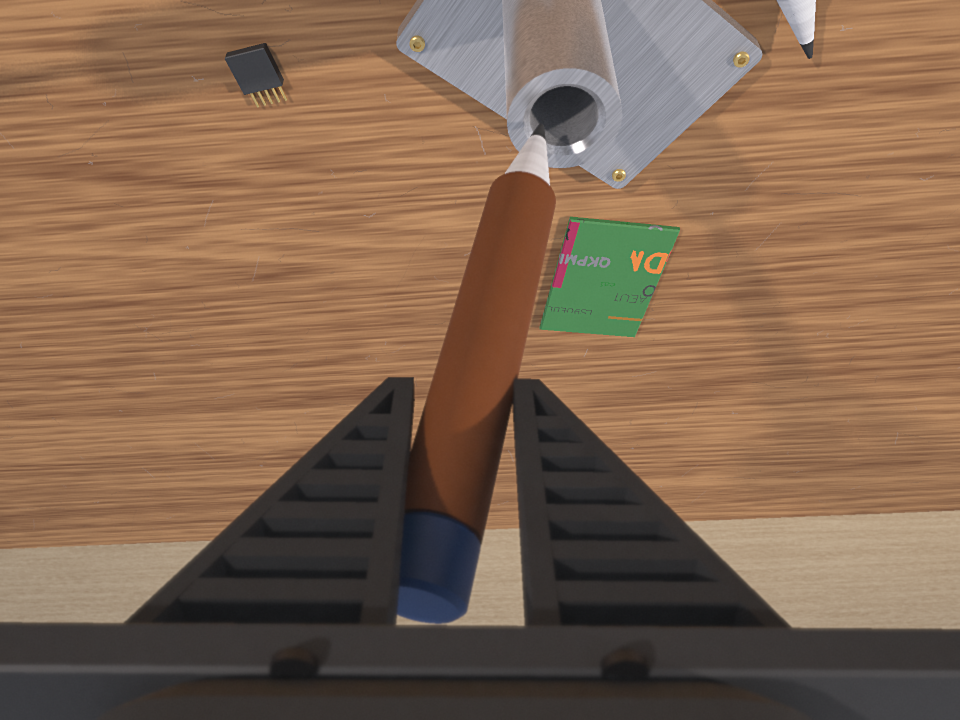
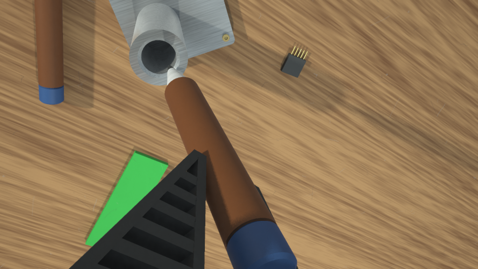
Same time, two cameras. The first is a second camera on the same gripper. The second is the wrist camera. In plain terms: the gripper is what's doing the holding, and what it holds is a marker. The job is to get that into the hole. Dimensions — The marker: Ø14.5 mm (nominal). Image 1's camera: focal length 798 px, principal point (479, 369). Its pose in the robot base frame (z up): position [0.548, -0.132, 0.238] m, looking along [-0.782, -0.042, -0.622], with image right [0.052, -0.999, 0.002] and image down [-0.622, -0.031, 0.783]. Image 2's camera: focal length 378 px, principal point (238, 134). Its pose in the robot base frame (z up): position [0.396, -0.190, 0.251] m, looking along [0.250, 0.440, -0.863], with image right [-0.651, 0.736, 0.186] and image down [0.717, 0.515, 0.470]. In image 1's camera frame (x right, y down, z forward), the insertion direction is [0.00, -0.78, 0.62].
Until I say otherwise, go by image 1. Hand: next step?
Swing the marker's tail end 11° right, pivoting on its leading end. Shift the marker 5.5 mm right and 0.9 mm to the far side. Then push it straight in.

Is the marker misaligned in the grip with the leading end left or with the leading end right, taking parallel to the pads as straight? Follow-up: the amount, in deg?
12° right
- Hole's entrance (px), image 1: (564, 121)
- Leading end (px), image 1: (541, 126)
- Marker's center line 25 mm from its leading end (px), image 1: (523, 194)
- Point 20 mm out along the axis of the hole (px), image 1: (570, 174)
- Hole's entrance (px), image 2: (159, 58)
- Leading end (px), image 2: (169, 66)
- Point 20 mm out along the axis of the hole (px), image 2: (159, 72)
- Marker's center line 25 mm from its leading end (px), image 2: (181, 91)
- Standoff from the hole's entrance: 2.0 mm
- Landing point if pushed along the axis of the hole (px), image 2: (169, 64)
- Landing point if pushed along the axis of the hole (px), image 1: (540, 121)
